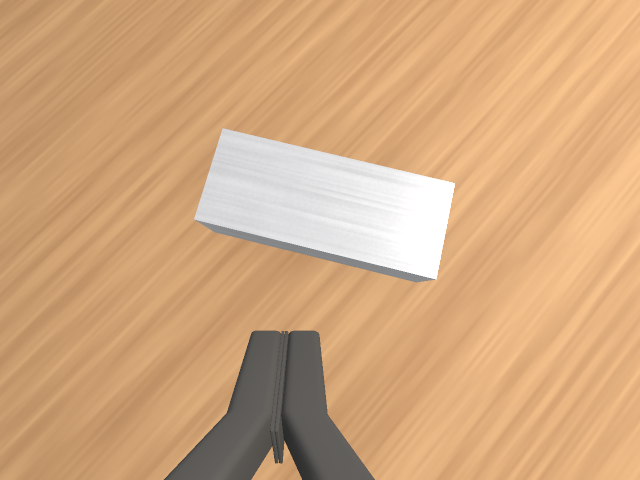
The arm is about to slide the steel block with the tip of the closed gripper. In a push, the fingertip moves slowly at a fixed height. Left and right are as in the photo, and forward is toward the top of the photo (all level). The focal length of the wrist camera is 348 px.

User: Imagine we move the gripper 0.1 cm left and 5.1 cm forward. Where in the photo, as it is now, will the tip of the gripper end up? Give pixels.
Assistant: (286, 185)

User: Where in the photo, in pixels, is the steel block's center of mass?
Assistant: (325, 209)

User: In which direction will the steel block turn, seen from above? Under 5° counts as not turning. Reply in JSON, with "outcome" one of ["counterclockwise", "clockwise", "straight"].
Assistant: {"outcome": "clockwise"}

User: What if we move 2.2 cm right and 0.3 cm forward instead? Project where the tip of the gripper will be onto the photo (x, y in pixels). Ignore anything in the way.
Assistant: (359, 336)

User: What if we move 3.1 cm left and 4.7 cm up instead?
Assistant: (76, 389)

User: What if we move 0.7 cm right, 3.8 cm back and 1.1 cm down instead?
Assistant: (310, 468)

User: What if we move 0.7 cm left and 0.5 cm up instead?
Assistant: (260, 349)

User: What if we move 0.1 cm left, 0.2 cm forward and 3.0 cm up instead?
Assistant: (269, 357)
